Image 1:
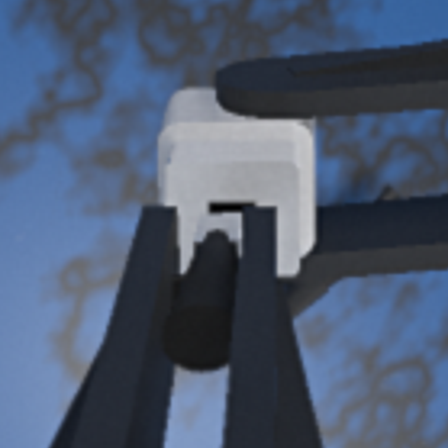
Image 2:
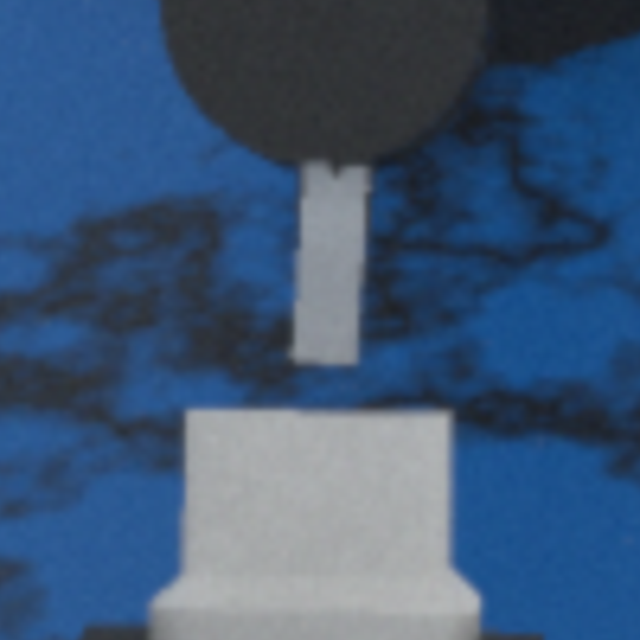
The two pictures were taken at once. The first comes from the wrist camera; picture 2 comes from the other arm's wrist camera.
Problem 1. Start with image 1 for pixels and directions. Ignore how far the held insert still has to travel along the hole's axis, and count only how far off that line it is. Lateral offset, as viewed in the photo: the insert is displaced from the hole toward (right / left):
Left
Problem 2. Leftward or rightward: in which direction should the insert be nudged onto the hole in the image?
Rightward
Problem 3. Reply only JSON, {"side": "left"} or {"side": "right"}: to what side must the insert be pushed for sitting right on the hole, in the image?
{"side": "right"}
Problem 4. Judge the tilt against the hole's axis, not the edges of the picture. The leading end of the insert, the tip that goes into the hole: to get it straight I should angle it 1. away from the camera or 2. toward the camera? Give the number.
2
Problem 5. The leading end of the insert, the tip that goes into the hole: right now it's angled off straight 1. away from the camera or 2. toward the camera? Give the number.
1
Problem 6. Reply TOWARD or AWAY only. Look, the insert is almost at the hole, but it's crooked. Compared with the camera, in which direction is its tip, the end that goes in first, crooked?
AWAY
